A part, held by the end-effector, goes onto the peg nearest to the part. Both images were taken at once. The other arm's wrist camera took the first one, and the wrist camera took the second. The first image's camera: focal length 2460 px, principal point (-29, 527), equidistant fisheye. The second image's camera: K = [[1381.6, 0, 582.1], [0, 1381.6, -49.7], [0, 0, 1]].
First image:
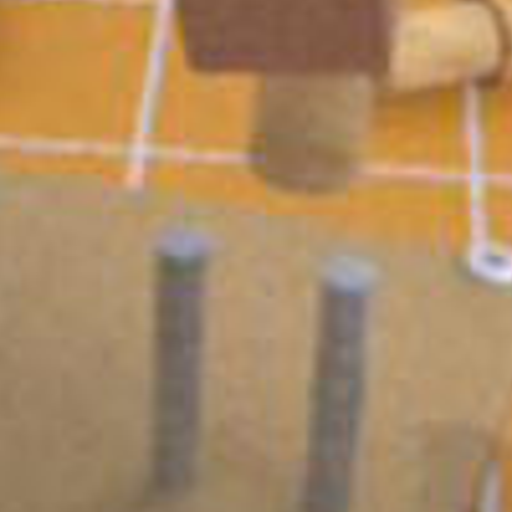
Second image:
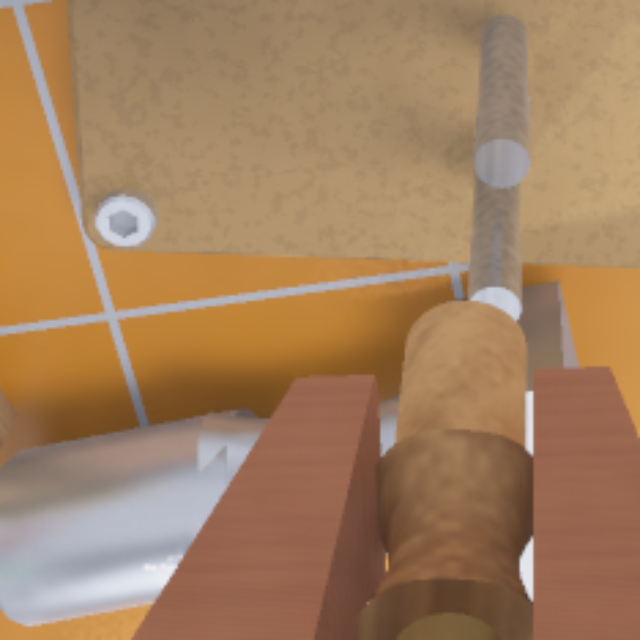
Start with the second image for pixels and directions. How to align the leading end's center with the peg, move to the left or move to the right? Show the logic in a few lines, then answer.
Leading end at (466, 346), peg at (494, 309)
Gap along the axis ≈ 11.5 mm
Pushed straight on, it lands at (470, 268)
Its miss has a component of 25.2 px to the left
Scale that way ≈ 10.77 px/mm
Offset = 25.2 / 10.77 = 2.3 mm
=> Right

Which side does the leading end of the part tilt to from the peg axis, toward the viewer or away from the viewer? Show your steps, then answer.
Leading end at (466, 346)
20 mm back along its center line: (455, 533)
If it were straight, that would be at (457, 521)
The difference has a component of 12.1 px away from the viewer
At about 11.03 px/mm, that's 12.1 / 11.03 = 1.1 mm
Its back end leans asin(1.1 / 20) = 3° that way, so its leading end points toward the viewer
=> Toward

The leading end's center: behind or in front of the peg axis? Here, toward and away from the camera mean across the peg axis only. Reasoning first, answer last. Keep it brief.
The second image: leading end at (466, 346), peg at (494, 309)
The first image: leading end at (303, 167), peg at (348, 272)
Let g be the gap along the axis, d the offset away from the second image's camera, and s the offset to the right in the second image
s ≈ -2.3 mm
In the second image it looks 3.0 mm out along the axis: 0.58 g + 0.81 d + 0.01 s = 3.0
In the first image it looks 8.8 mm out along the axis: 0.84 g - 0.08 d + 0.54 s = 8.8
Solving: g = 11.5 mm, d = -4.5 mm
=> In front

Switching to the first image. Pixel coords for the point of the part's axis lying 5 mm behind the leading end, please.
(309, 118)

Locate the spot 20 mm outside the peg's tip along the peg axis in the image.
(365, 78)

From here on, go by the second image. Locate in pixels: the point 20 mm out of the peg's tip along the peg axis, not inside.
(490, 459)

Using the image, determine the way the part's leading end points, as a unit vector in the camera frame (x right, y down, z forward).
[-0.04, -0.41, 0.91]

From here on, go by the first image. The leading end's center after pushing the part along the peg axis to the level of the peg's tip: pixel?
(294, 277)
